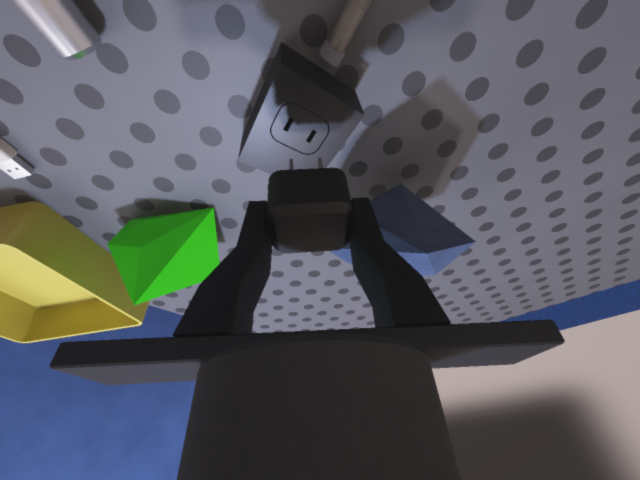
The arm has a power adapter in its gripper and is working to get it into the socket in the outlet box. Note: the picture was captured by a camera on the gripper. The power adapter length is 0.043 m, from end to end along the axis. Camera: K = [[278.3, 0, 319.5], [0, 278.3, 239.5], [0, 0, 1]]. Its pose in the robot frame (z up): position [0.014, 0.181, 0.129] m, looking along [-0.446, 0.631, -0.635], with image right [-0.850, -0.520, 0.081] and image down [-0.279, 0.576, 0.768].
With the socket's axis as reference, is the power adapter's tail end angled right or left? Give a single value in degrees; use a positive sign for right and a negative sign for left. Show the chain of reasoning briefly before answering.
Leading end at (305, 163)
30 mm back along its center line: (309, 209)
If it were straight, that would be at (309, 210)
The difference has a component of 0.1 px left
At about 2.62 px/mm, that's 0.1 / 2.62 = 0.0 mm
Its tail end leans asin(0.0 / 30) = 0° that way
=> 0

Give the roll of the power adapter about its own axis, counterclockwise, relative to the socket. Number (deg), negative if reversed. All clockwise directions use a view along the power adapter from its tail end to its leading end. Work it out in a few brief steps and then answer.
Across its leading end, its midline runs from (289, 164) to (321, 163)
Matched to the socket, that would run from (291, 157) to (319, 169)
So it's rolled about 31° counterclockwise
=> 31

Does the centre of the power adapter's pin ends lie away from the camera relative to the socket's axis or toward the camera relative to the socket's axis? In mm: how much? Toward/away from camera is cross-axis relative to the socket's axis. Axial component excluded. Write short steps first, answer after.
Leading end at (305, 163), socket at (300, 130)
Gap along the axis ≈ 22.2 mm
Pushed straight in, it lands at (303, 137)
Its miss has a component of 6.9 px away from the camera
Scale that way ≈ 1.88 px/mm
Offset = 6.9 / 1.88 = 3.7 mm
=> Away, 3.7 mm

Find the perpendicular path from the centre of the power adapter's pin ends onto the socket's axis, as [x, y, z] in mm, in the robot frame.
[3.2, -2.3, 0.0]

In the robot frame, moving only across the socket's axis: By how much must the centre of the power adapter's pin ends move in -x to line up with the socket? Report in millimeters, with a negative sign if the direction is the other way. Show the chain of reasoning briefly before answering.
Move right ≈ -1.5 mm, along [-0.84, -0.54, 0.00]
Move away from the camera ≈ -3.7 mm, along [-0.54, 0.84, 0.00]
x: -1.5 × -0.84 + -3.7 × -0.54 = 3.3 mm
=> -3.3

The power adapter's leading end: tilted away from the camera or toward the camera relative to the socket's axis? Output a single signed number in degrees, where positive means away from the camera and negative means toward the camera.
0

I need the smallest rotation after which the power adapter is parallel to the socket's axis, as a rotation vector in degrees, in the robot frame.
[0, 0, 0]

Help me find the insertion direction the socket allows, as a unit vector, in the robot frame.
[0.00, 0.00, -1.00]

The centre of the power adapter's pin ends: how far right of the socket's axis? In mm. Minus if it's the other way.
1.5

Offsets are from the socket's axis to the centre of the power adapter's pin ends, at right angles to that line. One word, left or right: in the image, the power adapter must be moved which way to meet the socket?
left
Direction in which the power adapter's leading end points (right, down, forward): [-0.08, -0.76, 0.64]
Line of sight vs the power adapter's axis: 35°
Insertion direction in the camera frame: [-0.08, -0.77, 0.63]
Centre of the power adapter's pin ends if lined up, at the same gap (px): (301, 156)
